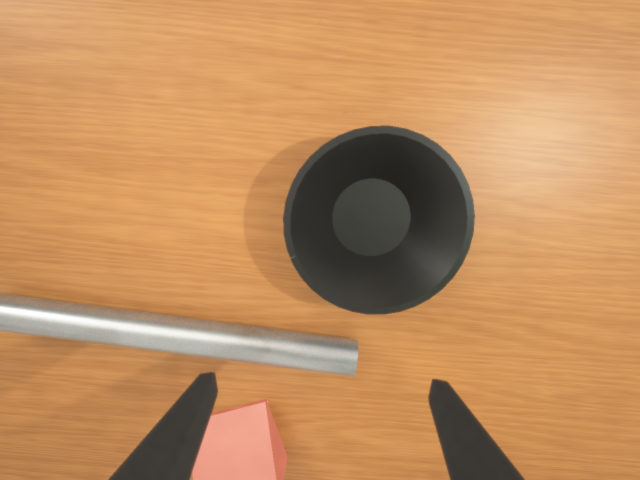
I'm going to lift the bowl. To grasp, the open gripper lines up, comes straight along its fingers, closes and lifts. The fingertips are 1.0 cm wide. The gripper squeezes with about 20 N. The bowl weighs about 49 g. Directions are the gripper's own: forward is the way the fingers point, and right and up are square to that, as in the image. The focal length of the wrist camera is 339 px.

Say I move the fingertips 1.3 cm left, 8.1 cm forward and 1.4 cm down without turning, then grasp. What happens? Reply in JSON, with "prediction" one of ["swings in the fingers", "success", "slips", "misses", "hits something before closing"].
{"prediction": "hits something before closing"}

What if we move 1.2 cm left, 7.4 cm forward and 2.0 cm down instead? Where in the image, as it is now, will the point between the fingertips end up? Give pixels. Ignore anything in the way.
(301, 296)

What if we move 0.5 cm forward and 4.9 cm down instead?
(320, 464)
